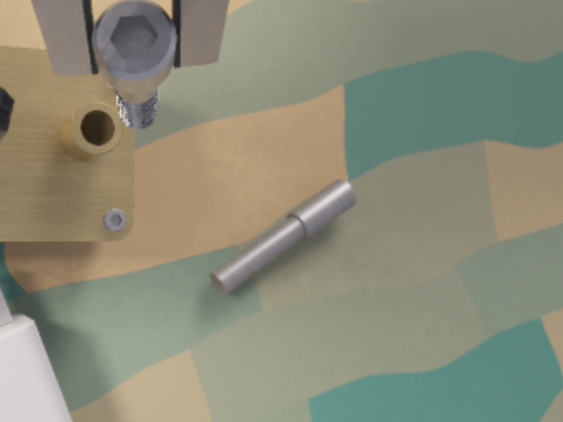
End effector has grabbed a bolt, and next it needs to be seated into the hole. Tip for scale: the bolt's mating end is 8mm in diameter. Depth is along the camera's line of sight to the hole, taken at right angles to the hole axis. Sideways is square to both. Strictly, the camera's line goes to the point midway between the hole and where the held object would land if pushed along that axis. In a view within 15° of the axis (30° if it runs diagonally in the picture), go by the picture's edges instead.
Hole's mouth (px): [97, 127]
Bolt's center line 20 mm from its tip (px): [136, 81]
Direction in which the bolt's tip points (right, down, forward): [0.05, 0.02, 1.00]
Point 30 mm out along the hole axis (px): [140, 103]
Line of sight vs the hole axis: 18 deg
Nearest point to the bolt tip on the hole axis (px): [125, 112]
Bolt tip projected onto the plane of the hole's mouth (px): [109, 127]
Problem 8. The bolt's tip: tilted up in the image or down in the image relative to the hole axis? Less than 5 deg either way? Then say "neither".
Down
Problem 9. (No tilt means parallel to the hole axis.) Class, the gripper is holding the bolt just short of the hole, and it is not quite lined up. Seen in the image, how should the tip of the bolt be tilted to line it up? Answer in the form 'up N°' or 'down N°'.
up 14°
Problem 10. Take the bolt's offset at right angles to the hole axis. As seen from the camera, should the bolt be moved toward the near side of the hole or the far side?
near
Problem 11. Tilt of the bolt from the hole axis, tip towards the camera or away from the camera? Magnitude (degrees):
15 deg away
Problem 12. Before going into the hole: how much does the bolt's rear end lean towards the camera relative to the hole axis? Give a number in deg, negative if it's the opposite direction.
15
